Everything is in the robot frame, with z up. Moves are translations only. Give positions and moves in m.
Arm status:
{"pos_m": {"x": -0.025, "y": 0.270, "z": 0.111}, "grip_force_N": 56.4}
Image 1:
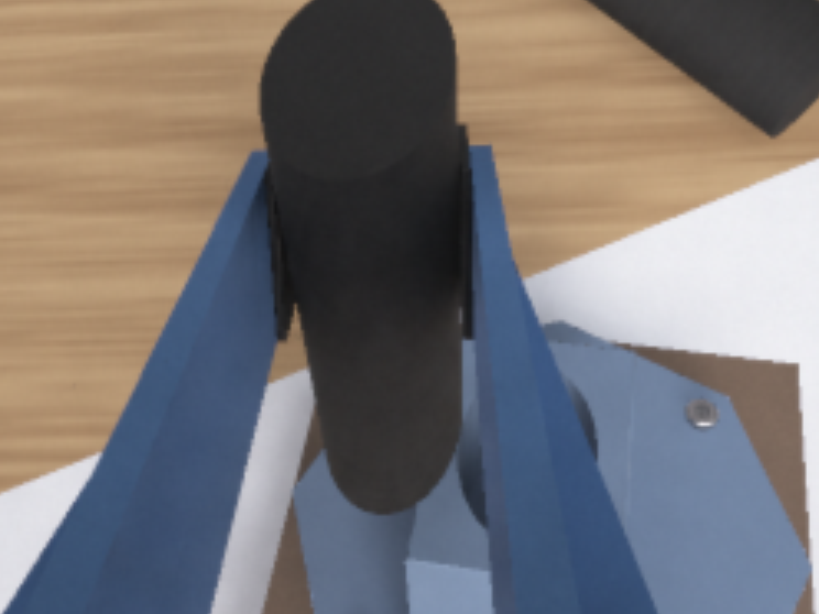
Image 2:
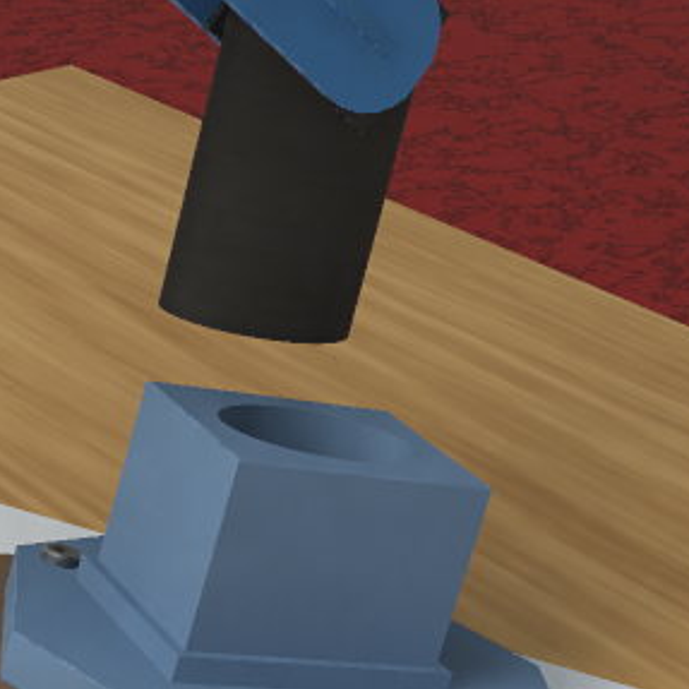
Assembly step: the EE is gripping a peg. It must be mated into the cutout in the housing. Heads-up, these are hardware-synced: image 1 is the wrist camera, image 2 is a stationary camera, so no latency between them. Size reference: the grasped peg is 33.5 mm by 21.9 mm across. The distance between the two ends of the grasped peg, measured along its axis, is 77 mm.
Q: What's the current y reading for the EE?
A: 0.270 m

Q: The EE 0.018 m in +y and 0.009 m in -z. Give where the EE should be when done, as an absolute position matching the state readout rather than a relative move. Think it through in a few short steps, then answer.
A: Now at {"x": -0.025, "y": 0.270, "z": 0.111}
Move by {"x": 0.000, "y": 0.018, "z": -0.009}
x: -0.025 + 0.000 = -0.025
y: 0.270 + 0.018 = 0.288
z: 0.111 - 0.009 = 0.102
=> {"x": -0.025, "y": 0.288, "z": 0.102}
